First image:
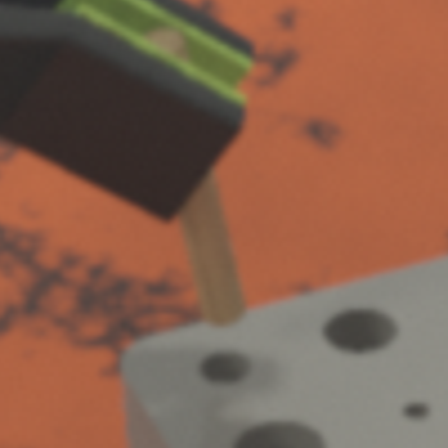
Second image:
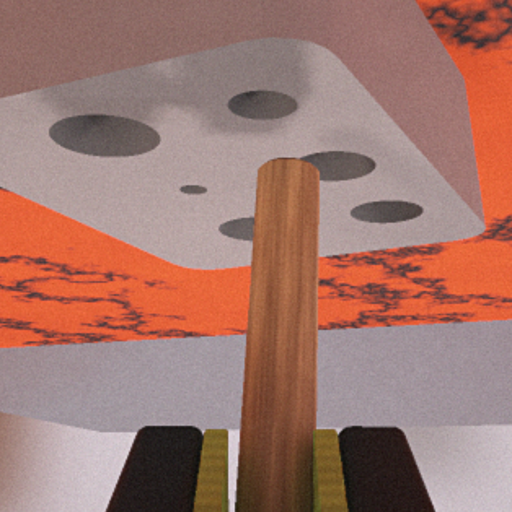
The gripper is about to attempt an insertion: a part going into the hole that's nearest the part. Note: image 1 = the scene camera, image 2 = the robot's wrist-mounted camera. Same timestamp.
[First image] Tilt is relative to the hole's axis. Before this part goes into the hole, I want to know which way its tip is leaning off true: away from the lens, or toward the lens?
Away from the lens
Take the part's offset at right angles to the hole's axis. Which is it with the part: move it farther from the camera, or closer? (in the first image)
Move it closer to the camera, 2.7 mm.
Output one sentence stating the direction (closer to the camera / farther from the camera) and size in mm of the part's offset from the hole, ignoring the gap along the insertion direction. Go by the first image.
The part is 2.7 mm farther from the camera.
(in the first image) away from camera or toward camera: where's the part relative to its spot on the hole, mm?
away from camera, 2.7 mm
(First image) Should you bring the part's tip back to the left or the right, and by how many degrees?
The left, 7°
